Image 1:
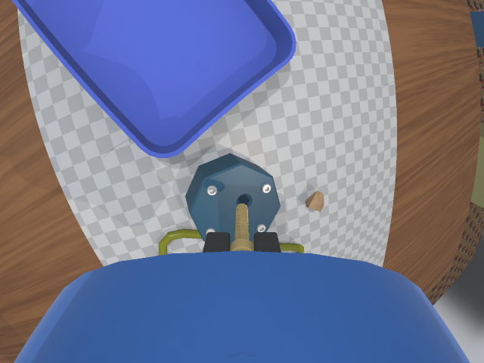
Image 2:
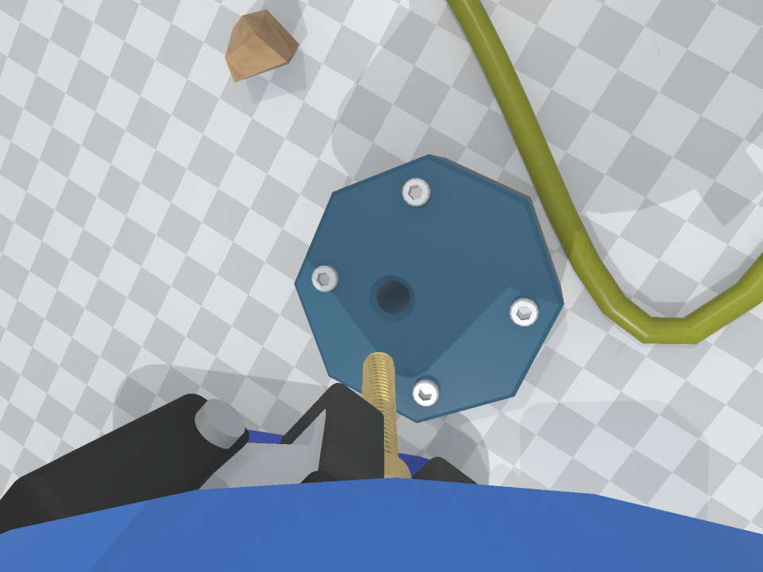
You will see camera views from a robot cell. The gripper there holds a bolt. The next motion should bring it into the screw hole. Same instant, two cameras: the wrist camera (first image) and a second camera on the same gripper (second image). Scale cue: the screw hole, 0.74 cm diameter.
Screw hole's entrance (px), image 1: x=244, y=201
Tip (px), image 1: x=242, y=208
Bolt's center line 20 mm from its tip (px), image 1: x=242, y=229
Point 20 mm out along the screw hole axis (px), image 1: x=256, y=216
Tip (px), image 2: x=378, y=365
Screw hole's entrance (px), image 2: x=391, y=298
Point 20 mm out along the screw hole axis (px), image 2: x=368, y=317
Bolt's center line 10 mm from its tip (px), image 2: x=378, y=391
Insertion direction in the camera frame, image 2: [0.24, -0.16, 0.96]
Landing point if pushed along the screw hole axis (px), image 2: x=400, y=341
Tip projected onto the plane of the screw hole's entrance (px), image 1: x=231, y=194
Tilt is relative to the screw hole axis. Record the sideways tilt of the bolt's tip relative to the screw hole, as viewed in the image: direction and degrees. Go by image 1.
Right, 18°
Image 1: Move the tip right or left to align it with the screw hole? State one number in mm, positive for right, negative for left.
+7.6
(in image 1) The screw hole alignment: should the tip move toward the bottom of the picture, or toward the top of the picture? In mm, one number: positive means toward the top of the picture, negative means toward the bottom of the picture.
-5.6
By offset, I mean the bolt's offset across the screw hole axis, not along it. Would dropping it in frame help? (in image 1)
Yes
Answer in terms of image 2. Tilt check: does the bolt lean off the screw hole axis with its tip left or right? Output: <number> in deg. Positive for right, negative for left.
-13
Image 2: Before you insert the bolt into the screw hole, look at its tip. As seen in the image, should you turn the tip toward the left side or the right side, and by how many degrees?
The right side, 13 degrees
